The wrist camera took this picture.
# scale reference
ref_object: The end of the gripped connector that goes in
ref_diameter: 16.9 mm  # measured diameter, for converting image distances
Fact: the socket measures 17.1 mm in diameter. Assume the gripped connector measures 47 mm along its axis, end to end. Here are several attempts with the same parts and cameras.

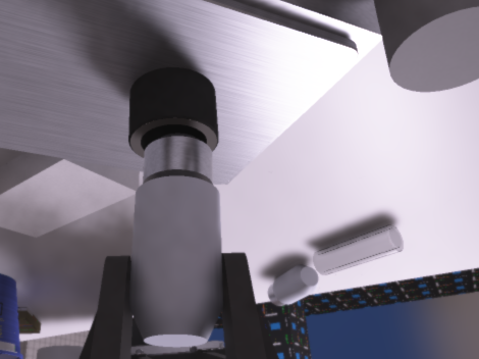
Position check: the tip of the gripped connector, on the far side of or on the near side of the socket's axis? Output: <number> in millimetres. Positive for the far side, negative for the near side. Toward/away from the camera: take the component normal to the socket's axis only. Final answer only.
-2.7
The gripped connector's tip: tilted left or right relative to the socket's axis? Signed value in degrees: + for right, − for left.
+2

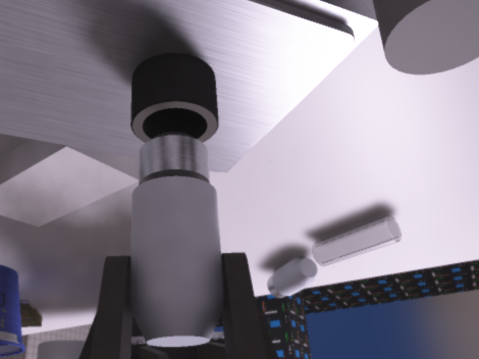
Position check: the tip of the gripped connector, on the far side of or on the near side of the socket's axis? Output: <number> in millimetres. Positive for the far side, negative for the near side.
-4.3
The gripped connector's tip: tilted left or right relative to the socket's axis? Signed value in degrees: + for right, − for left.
0

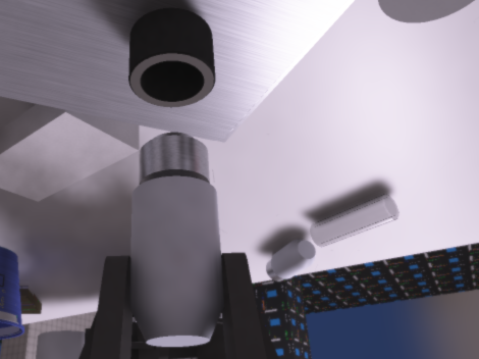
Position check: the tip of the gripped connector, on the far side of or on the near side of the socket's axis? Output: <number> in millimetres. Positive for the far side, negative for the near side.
0.0
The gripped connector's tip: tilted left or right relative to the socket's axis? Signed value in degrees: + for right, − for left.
0

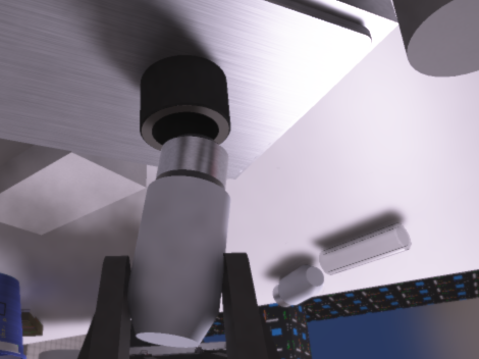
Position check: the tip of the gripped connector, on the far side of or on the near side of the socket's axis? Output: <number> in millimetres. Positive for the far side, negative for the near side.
-0.1
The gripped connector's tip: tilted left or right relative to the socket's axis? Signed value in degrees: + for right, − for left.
+9

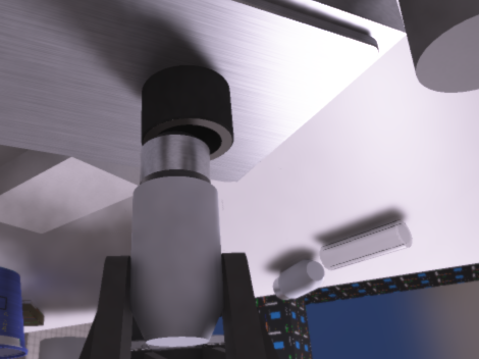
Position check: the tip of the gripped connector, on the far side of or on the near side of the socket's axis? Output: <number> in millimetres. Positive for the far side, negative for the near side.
-1.0
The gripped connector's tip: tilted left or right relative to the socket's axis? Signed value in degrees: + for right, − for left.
+1

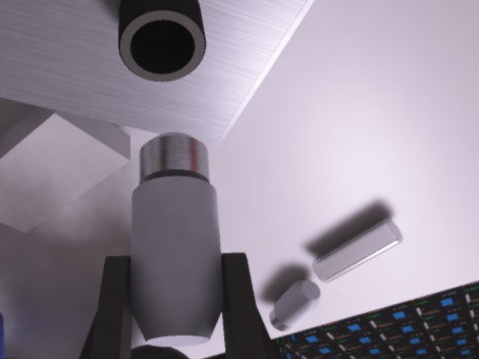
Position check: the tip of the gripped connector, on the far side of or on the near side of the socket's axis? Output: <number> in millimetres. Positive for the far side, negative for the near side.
+10.5
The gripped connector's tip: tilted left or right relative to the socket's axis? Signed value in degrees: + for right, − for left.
+3

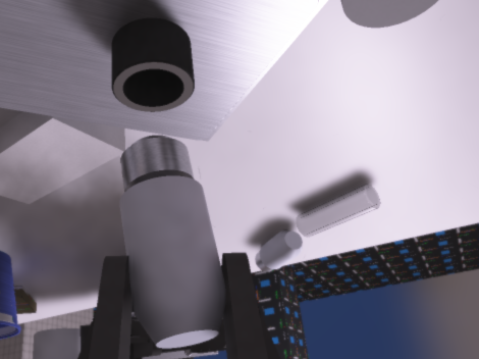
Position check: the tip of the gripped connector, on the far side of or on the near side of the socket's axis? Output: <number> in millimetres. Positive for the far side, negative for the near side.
-5.2
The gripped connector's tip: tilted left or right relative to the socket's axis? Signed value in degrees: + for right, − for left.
-6

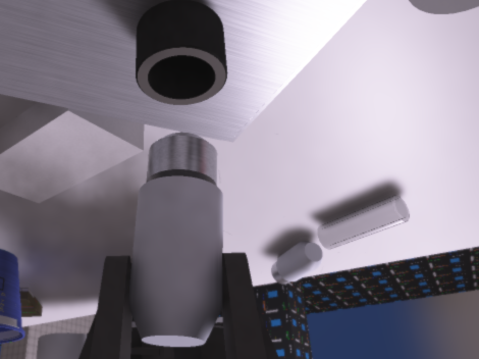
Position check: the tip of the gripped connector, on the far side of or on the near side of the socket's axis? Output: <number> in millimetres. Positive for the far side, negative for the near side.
+6.3
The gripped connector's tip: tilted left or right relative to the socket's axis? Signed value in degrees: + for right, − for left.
+4
